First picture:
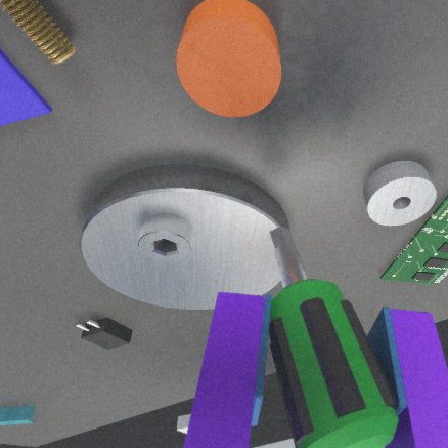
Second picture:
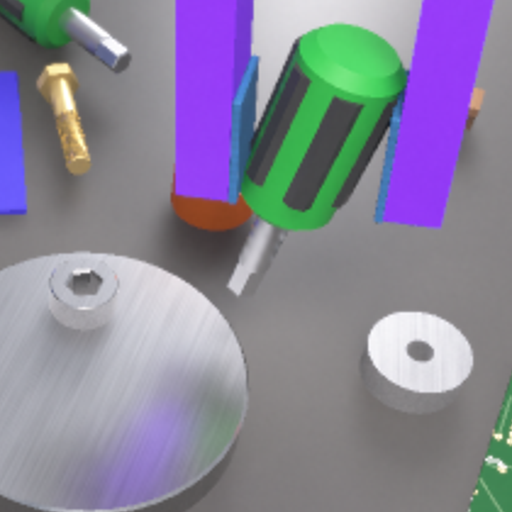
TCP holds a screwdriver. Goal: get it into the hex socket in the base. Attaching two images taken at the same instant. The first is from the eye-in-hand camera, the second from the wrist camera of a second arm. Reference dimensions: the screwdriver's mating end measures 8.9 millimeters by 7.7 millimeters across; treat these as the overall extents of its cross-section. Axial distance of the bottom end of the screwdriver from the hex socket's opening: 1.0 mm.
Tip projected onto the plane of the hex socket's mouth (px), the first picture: (278,231)
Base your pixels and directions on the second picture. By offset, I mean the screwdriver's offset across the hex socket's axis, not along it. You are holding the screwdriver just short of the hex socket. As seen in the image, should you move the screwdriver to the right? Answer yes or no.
No
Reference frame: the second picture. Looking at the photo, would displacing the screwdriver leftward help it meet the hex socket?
Yes
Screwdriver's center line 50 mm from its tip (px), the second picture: (312,143)
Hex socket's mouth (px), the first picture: (165,247)
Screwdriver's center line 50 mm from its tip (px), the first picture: (320,352)
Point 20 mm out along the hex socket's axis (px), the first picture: (156,293)
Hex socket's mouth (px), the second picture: (84,282)
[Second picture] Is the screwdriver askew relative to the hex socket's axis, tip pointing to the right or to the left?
Left
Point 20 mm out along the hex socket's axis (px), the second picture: (85,231)
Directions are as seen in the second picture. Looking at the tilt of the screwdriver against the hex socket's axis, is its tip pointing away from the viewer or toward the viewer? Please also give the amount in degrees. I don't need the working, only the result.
Toward, 5 deg
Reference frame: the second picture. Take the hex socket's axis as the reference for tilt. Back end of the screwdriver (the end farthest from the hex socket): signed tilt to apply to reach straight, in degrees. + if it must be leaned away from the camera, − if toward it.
-5°
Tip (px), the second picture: (241,287)
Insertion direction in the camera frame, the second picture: [-0.01, 0.55, 0.83]
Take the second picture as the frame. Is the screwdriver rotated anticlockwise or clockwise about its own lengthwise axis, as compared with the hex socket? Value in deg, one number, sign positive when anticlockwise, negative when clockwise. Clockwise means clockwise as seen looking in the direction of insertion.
5
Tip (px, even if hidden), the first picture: (278,233)
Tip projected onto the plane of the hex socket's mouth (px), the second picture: (240,289)
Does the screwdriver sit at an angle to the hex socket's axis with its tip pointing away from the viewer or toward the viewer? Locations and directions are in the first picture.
Away
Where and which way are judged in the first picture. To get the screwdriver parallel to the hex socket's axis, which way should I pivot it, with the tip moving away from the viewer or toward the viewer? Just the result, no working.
Toward
